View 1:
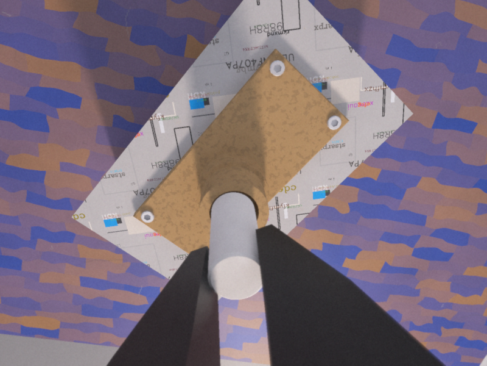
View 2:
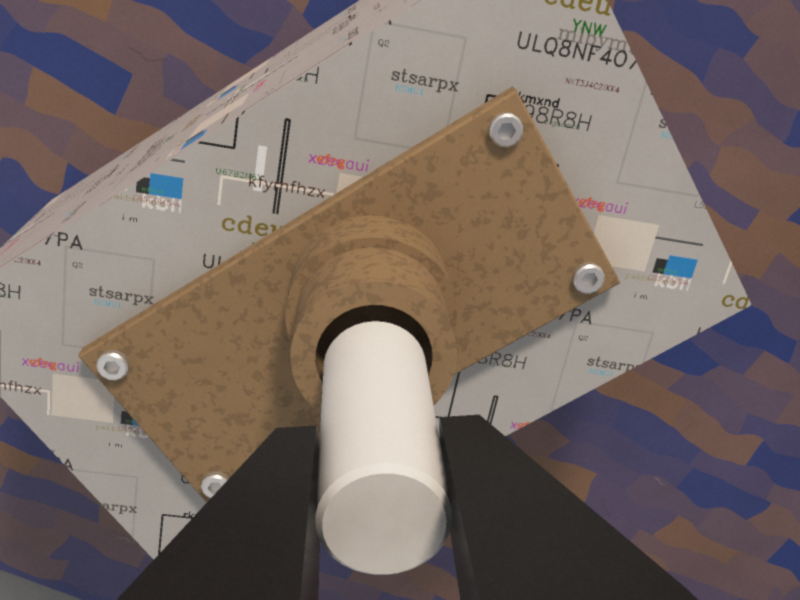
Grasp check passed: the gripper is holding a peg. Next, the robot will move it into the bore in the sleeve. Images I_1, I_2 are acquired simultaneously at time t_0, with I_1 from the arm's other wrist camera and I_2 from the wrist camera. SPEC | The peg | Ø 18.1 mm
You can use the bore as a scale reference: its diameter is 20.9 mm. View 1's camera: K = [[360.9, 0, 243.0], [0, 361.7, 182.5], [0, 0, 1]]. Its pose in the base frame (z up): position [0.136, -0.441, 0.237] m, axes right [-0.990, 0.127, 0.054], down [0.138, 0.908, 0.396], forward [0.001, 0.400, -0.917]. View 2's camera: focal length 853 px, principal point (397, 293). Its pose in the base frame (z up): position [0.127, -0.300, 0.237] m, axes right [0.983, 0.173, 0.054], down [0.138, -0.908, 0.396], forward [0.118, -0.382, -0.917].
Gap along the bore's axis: 0 mm
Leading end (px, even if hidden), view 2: (374, 365)
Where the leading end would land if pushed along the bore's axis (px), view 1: (233, 210)
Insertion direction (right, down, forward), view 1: [-0.05, -0.40, 0.92]
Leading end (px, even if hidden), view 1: (233, 211)
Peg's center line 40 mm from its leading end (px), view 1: (236, 269)
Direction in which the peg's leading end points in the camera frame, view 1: [-0.05, -0.40, 0.92]
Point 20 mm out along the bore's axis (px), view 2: (377, 417)
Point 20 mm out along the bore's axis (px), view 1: (235, 238)
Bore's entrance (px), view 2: (374, 358)

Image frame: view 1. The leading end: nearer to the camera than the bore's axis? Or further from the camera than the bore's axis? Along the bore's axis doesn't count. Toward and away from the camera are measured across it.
Nearer

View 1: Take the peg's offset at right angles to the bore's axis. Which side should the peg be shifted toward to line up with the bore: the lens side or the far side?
the far side
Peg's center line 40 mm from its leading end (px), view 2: (383, 504)

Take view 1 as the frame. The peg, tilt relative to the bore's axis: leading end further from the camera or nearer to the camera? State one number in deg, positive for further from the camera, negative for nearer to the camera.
0
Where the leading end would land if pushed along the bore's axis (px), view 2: (374, 364)
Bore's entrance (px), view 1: (234, 213)

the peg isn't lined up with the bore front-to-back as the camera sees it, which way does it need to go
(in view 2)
forward, toward the camera

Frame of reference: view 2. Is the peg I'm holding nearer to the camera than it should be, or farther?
It's farther than it should be.
